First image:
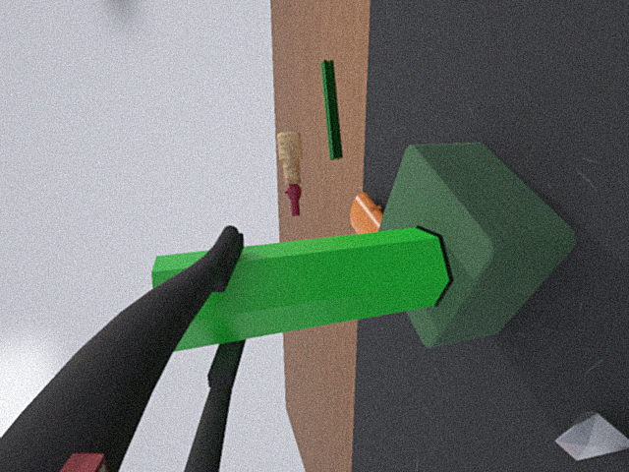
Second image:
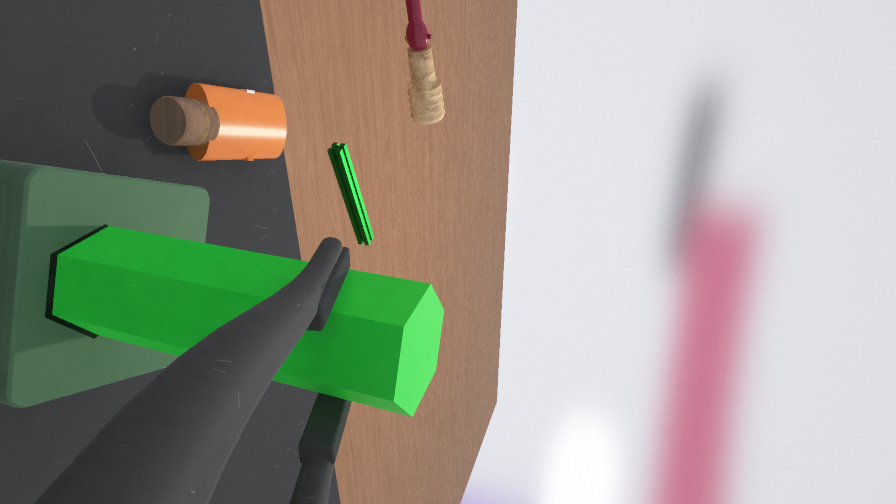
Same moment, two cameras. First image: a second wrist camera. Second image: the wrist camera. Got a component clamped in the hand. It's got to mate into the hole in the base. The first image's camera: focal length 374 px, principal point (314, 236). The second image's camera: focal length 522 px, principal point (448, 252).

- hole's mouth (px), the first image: (427, 265)
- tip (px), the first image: (423, 265)
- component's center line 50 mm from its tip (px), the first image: (318, 280)
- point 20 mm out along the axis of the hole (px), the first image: (387, 270)
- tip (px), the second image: (103, 280)
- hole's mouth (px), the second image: (99, 281)
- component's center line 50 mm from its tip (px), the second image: (229, 308)
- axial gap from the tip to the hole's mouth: 1.4 mm
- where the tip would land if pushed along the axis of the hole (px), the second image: (100, 280)
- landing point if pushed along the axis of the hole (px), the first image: (426, 265)
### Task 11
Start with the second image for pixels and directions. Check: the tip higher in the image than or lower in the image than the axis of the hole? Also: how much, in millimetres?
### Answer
higher, 0.5 mm
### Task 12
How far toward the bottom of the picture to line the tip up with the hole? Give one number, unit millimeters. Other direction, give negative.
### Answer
0.5
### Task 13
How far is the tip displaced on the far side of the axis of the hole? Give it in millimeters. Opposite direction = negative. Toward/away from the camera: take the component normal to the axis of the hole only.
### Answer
0.0
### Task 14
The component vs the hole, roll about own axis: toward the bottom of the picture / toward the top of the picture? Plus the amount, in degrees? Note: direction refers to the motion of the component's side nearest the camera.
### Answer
0 deg
